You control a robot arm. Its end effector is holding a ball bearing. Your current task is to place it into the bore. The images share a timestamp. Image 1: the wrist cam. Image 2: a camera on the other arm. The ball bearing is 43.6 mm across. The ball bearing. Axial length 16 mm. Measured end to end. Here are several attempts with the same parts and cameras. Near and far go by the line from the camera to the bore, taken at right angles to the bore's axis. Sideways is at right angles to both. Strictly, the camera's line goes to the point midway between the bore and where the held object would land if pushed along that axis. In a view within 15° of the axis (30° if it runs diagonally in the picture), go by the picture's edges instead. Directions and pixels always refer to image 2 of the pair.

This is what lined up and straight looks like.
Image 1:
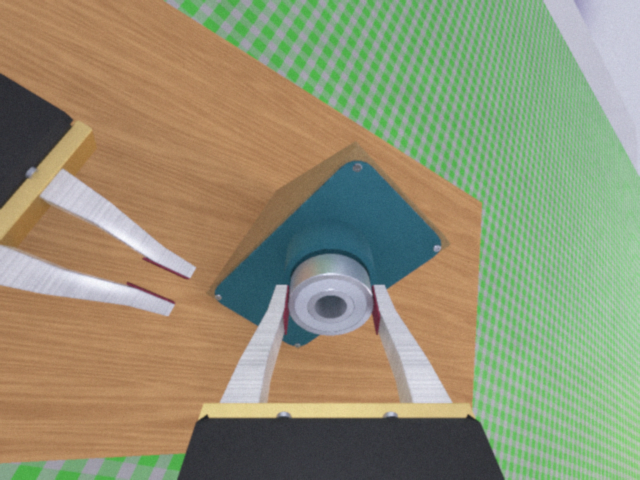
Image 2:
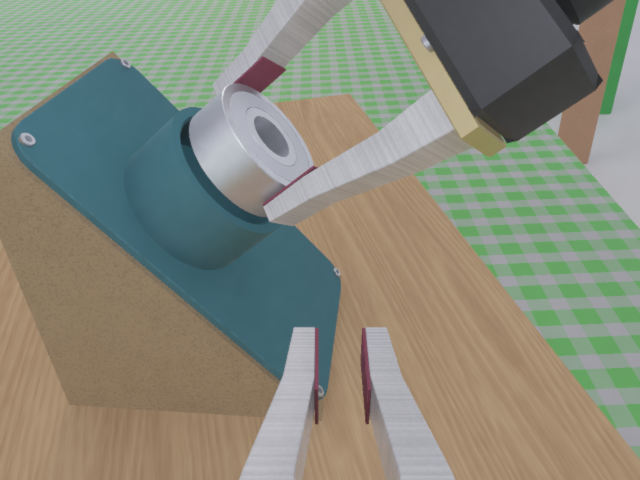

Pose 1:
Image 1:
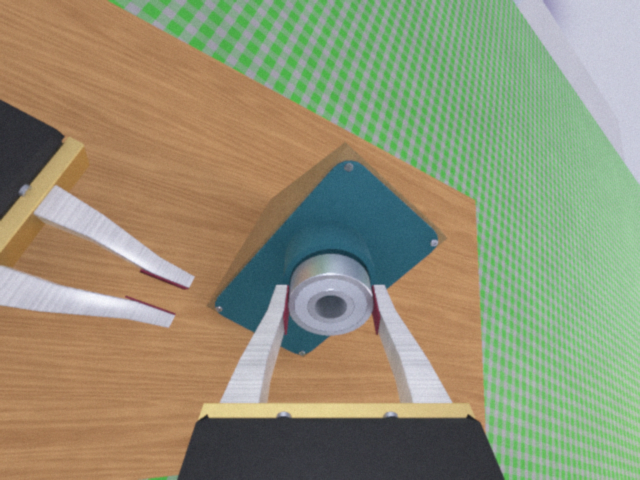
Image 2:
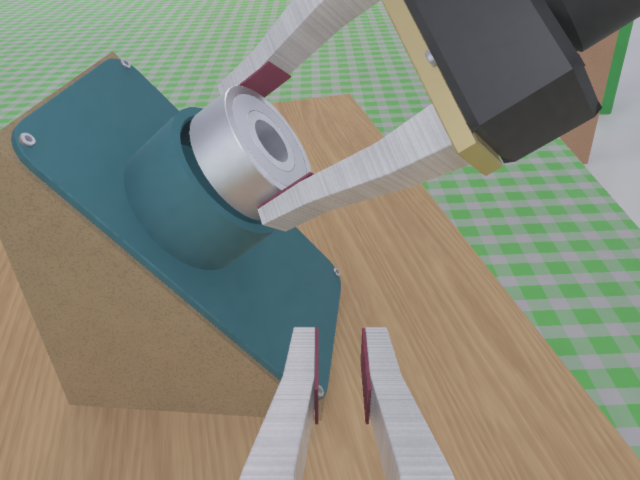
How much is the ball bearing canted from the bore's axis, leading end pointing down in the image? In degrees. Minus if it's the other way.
-3
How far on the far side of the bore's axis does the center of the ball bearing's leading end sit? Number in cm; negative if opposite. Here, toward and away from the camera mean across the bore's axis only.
-0.01
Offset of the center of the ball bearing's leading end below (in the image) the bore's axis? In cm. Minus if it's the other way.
0.01
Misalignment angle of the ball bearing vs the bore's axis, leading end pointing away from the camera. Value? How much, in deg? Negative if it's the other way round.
0
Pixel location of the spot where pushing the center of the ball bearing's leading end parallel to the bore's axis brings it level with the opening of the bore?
(232, 169)
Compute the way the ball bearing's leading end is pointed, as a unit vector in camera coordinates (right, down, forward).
[-0.78, 0.46, 0.42]

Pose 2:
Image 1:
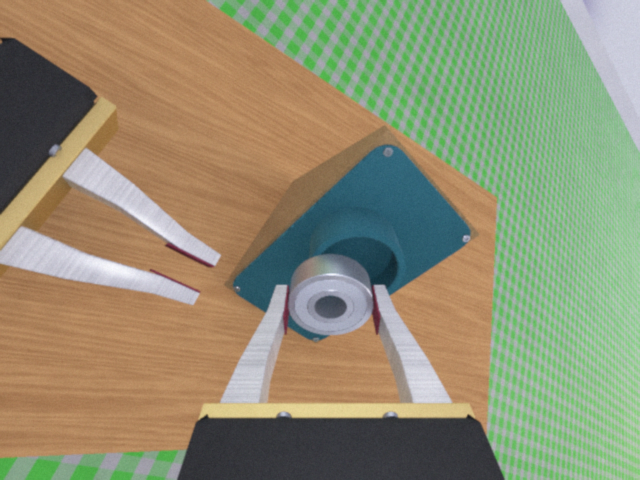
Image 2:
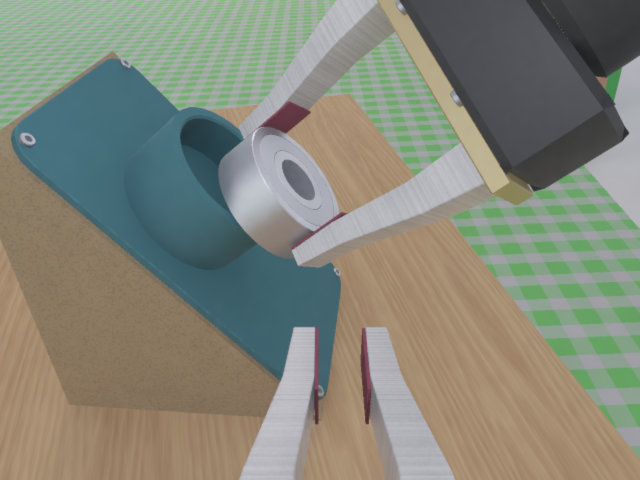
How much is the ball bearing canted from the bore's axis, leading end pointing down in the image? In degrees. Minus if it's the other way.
-1
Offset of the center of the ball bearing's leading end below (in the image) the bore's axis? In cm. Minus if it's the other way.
1.67
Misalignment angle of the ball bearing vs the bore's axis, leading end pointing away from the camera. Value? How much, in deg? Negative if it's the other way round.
0
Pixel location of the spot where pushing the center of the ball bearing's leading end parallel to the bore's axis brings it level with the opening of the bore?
(262, 206)
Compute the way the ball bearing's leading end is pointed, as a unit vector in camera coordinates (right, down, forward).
[-0.75, 0.50, 0.44]

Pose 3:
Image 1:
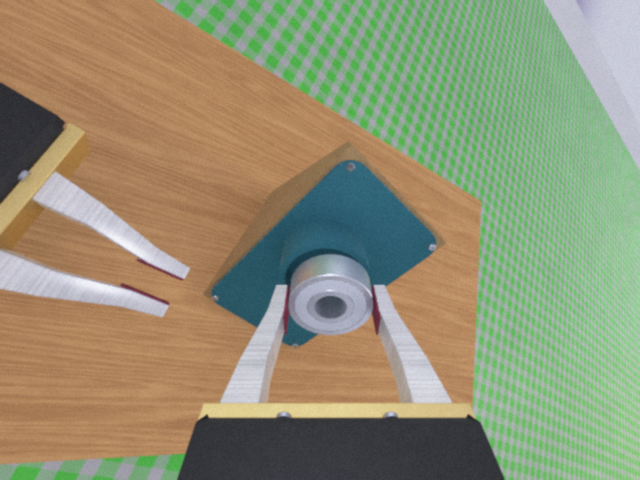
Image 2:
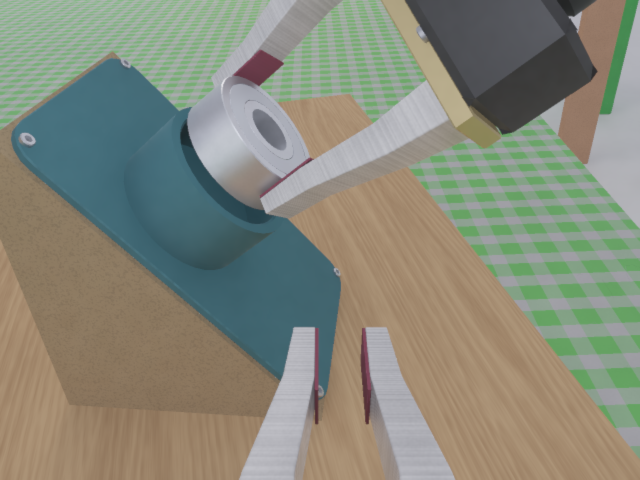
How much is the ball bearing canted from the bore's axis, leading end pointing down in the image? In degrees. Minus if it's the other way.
-2
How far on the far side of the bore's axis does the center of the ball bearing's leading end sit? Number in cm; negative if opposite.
0.17
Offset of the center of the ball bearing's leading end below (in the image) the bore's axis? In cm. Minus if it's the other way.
-0.26
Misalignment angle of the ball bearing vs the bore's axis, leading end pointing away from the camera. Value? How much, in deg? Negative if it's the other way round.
-1
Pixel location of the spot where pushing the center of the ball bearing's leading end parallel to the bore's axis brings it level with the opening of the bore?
(229, 161)
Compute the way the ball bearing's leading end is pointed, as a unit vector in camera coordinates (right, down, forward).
[-0.76, 0.49, 0.43]
